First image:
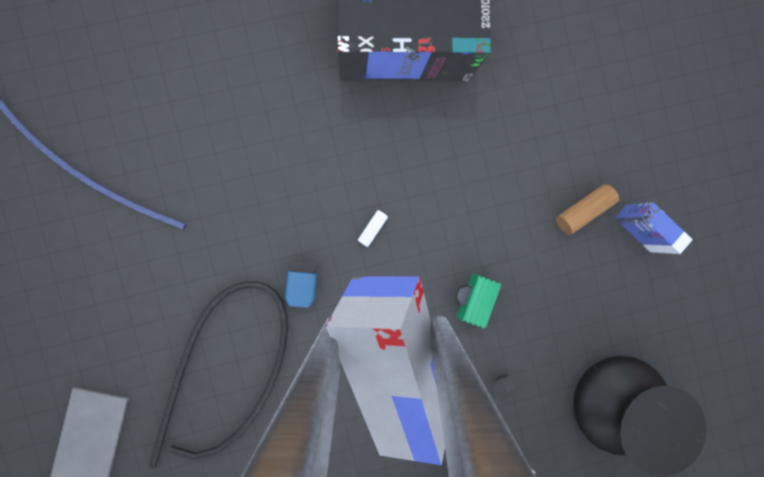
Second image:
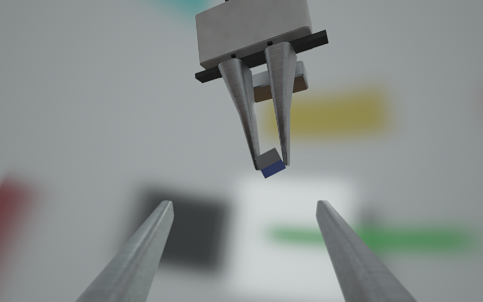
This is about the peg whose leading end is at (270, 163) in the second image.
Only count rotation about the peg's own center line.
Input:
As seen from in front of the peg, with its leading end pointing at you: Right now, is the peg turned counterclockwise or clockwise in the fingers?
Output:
Counterclockwise

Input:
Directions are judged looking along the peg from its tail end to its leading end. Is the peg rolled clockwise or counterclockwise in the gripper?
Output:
Clockwise

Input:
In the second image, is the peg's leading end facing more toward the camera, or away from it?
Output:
Toward

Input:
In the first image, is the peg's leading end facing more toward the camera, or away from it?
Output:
Away
